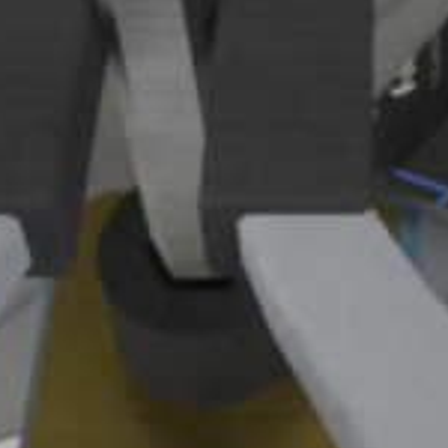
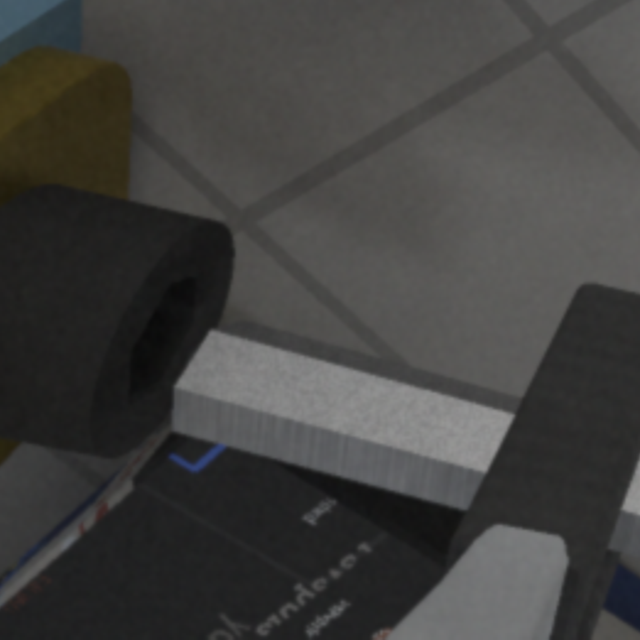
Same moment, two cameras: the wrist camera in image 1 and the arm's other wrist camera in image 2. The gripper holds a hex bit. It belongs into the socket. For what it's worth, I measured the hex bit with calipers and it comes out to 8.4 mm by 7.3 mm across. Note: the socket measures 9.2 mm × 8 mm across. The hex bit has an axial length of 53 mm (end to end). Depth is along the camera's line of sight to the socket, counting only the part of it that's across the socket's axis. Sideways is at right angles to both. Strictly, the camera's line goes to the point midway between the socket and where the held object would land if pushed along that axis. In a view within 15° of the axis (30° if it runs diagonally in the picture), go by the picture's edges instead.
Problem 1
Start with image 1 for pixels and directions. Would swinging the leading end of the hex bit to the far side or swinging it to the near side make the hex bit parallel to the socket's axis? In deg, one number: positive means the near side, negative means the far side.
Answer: 5
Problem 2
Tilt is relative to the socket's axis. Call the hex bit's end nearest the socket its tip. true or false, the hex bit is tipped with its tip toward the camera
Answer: false
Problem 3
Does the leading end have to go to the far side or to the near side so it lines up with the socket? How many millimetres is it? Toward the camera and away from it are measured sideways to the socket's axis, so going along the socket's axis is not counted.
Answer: 2.0 mm to the far side
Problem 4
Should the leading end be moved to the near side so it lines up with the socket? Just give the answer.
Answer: no
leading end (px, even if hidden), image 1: (205, 240)
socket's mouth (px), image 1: (202, 245)
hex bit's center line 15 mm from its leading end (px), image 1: (185, 132)
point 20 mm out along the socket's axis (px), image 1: (177, 84)
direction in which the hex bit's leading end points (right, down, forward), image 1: [0.00, 0.61, 0.79]
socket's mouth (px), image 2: (168, 336)
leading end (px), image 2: (201, 371)
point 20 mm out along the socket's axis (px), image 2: (448, 396)
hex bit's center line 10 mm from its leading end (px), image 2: (338, 409)
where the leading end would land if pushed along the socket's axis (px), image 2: (151, 361)
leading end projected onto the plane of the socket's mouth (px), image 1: (209, 264)
